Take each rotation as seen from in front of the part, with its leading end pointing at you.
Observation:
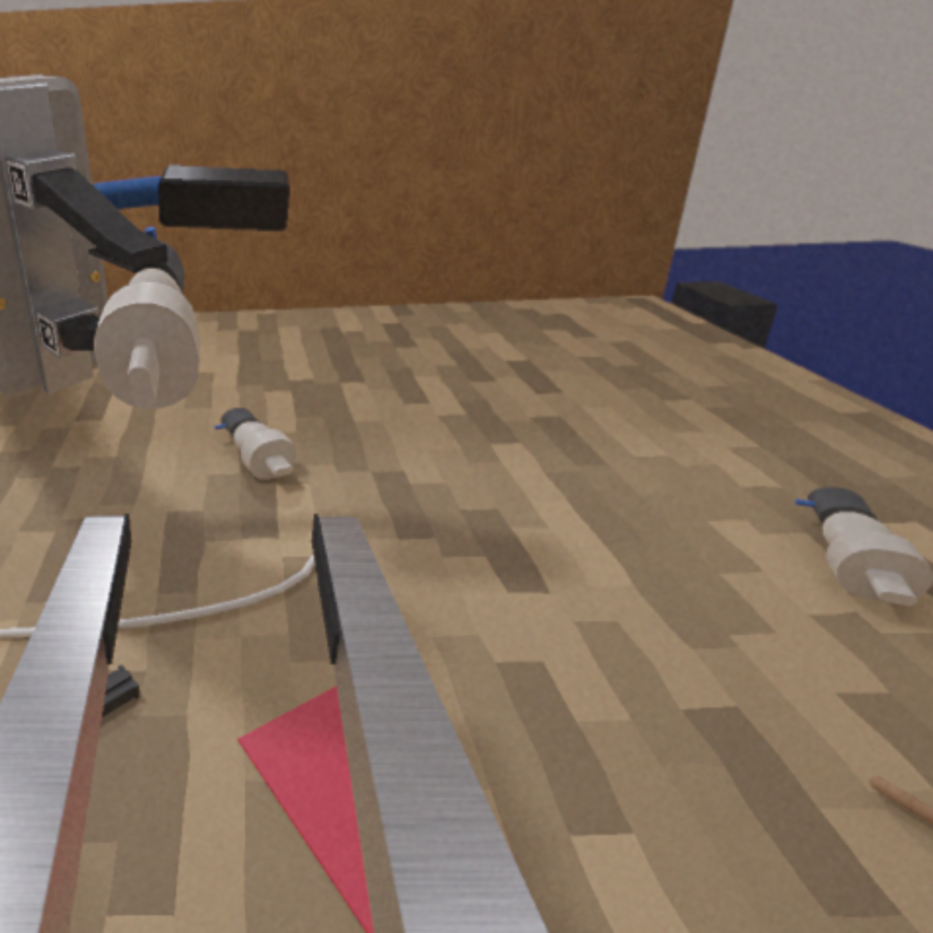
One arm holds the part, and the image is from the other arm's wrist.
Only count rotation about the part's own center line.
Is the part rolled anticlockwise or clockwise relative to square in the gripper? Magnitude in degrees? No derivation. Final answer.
Anticlockwise, 5.7 deg
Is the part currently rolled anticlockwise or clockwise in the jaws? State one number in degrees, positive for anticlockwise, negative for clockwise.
+5.7
